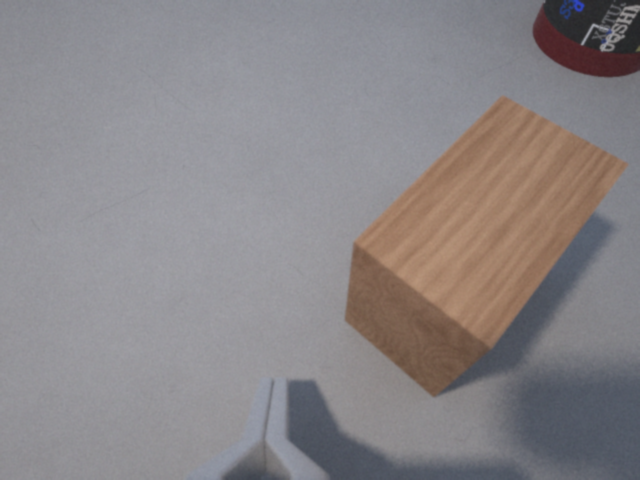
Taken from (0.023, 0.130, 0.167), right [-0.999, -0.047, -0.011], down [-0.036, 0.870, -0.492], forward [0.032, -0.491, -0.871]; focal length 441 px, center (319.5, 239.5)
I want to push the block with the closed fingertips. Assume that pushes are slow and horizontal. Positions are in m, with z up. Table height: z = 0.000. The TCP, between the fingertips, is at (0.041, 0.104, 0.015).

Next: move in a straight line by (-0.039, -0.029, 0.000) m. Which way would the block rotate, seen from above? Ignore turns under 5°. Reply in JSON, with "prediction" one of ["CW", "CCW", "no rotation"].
{"prediction": "no rotation"}

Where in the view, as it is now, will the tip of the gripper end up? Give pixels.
(390, 315)

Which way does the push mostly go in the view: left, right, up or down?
right

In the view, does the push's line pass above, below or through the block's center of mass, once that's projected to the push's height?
Through it
